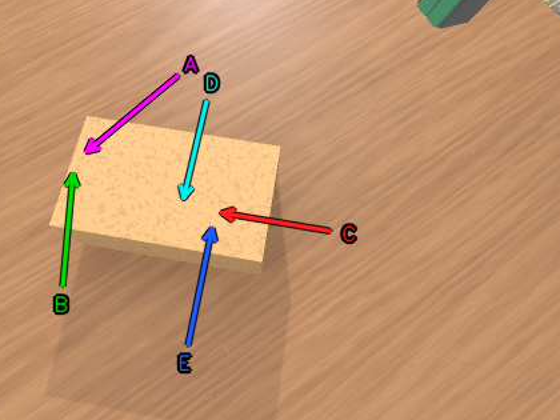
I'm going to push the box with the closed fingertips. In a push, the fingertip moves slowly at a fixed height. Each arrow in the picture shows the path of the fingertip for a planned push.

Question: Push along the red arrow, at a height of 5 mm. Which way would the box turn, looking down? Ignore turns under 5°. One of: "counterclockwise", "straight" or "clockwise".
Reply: straight
